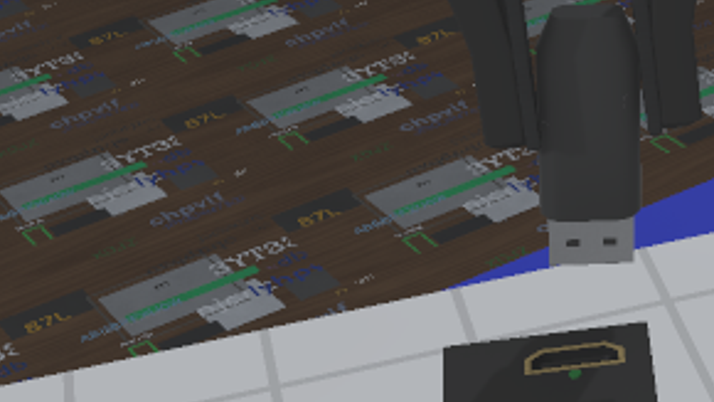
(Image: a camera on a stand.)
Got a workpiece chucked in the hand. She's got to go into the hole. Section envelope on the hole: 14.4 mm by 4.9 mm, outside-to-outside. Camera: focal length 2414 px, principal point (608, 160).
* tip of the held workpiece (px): (591, 258)
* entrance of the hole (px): (574, 357)
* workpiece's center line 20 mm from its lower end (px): (589, 151)
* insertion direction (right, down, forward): [0.11, 0.87, 0.47]
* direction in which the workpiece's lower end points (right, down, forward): [0.01, 0.88, 0.47]
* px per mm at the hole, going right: 6.2
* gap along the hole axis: 9.2 mm
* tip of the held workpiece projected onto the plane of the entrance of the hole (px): (597, 305)
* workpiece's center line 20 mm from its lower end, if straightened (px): (577, 152)
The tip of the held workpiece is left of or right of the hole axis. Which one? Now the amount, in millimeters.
5.0 mm right
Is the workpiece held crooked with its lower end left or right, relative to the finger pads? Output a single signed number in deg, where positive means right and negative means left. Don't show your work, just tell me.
-5.8
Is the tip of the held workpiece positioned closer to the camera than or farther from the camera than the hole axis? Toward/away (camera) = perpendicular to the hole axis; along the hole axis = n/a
farther
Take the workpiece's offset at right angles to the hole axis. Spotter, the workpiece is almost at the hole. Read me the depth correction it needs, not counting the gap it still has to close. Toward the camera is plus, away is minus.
+14.9 mm
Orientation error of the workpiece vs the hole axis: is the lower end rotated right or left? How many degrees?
5.8° left
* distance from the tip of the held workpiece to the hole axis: 15.7 mm
